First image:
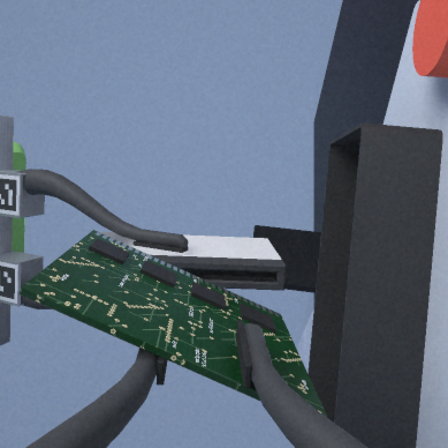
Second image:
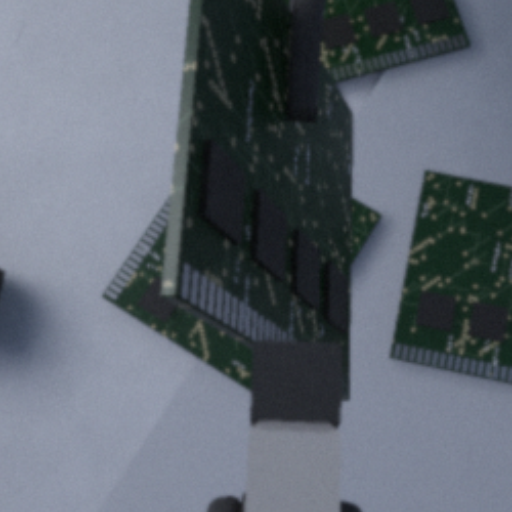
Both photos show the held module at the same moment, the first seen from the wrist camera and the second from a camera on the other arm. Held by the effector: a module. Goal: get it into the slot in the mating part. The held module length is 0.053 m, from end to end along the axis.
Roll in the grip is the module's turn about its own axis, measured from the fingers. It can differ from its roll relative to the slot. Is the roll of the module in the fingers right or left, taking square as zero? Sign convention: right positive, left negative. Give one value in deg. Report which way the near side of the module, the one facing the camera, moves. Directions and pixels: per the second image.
-22
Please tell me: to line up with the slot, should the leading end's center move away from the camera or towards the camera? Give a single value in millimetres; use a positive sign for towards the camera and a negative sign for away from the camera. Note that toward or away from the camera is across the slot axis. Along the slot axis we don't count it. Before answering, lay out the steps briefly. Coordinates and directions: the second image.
The second image: leading end at (277, 361), slot at (289, 403)
The first image: leading end at (186, 274), slot at (177, 274)
Let g be the gap along the axis, d the offset away from the second image's camera, and s the offset to the right in the second image
s ≈ -1.8 mm
In the second image it looks 5.4 mm out along the axis: 0.99 g - 0.17 d = 5.4
In the first image it looks 2.8 mm across the axis (right is positive): 0.99 d + 0.15 s = 2.8
Solving: g = 6.0 mm, d = 3.1 mm
Final answer: 3.1
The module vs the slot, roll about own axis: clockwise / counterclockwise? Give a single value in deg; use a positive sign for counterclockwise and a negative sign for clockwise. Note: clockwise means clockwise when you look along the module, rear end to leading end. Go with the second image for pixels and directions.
-22
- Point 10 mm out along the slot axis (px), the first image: (175, 284)
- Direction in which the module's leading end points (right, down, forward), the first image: [-0.01, -0.06, 1.00]
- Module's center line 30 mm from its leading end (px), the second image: (286, 157)
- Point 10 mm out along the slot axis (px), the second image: (292, 326)
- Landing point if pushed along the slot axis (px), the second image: (275, 407)
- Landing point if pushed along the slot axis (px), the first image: (187, 268)
